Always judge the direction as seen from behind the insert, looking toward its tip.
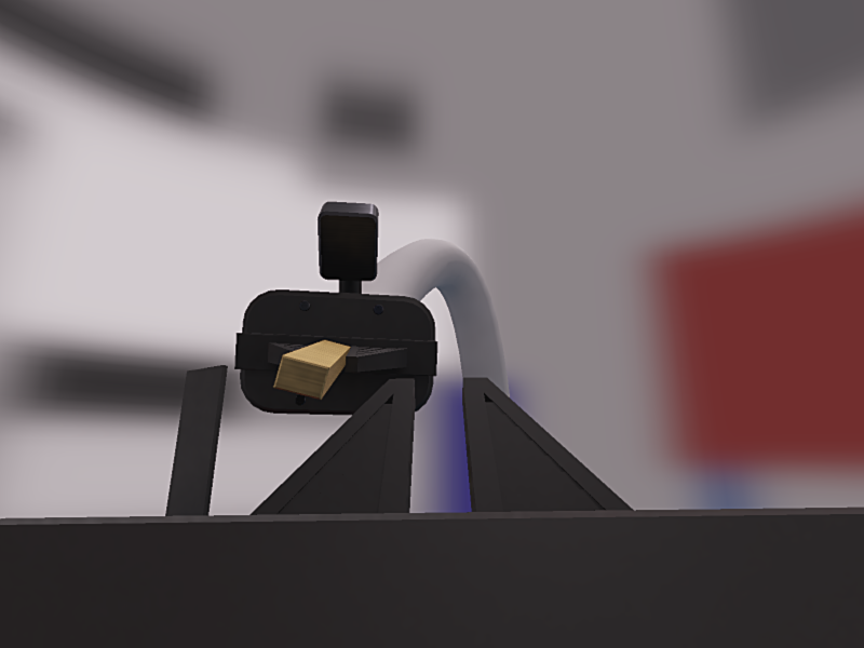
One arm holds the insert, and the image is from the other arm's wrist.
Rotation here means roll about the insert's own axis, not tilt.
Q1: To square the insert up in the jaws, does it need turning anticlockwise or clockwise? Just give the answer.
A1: clockwise
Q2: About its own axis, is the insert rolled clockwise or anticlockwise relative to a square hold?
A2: anticlockwise
